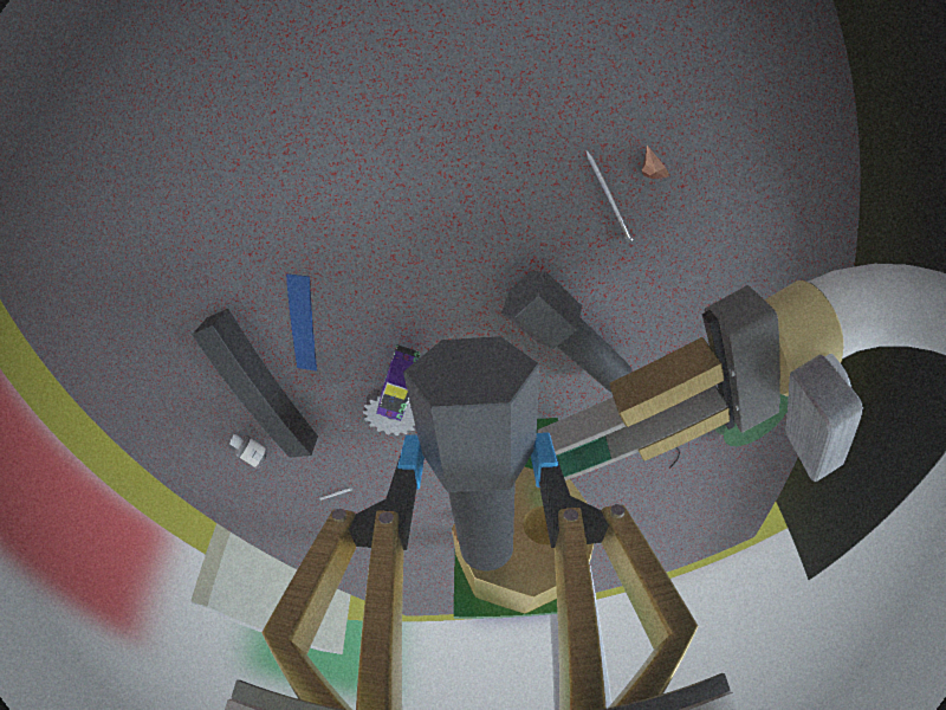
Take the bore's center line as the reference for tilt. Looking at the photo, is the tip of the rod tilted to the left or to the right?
To the right.

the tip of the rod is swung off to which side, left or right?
right

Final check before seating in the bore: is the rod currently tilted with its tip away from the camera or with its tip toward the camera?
It is tilted with its tip 5.1° toward the camera.

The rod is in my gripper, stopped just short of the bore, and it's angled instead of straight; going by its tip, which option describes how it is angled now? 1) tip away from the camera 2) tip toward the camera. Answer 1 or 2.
2

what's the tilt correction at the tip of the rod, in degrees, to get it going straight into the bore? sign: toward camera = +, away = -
-5.1°

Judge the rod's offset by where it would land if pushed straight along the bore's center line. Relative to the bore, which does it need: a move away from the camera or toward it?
away

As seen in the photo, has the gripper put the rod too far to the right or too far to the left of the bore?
It has put it too far to the left.

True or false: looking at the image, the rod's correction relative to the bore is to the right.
True
